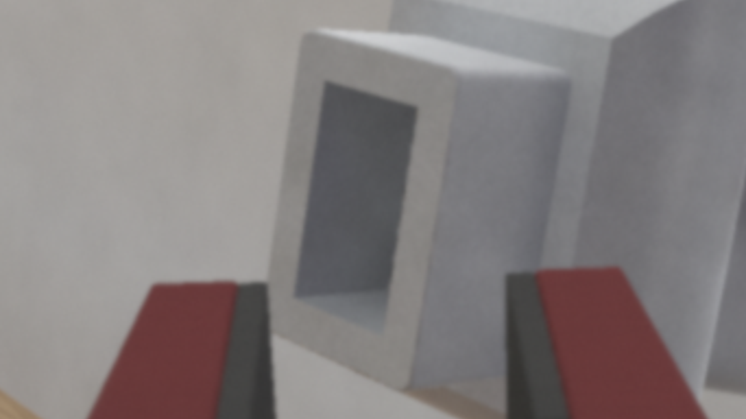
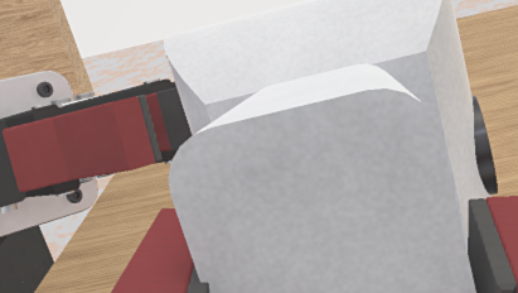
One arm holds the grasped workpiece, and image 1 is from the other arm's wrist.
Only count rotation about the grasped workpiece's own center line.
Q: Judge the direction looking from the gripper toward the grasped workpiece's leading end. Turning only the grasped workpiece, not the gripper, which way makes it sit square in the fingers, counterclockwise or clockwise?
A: clockwise
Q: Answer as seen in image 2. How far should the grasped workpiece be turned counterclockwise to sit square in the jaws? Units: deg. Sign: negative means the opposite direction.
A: -12
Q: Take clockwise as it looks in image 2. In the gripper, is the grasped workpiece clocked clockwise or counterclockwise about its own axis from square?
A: counterclockwise
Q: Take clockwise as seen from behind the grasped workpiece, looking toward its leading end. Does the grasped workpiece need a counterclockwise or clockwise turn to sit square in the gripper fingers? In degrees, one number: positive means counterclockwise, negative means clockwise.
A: -12
